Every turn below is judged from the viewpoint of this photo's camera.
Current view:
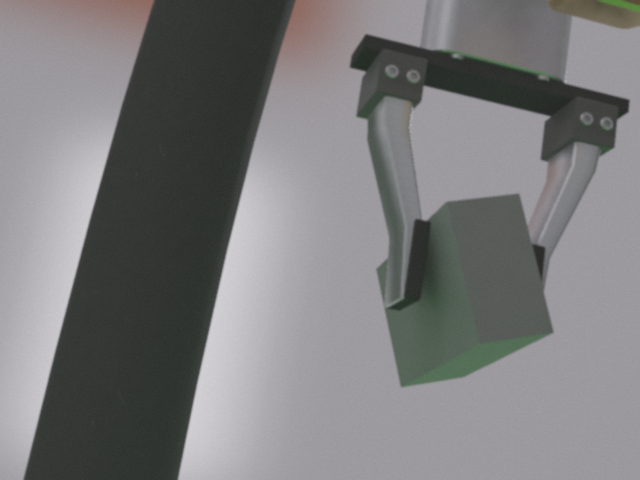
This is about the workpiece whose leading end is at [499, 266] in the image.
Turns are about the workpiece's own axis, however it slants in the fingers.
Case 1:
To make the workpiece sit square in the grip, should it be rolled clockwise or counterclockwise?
Clockwise
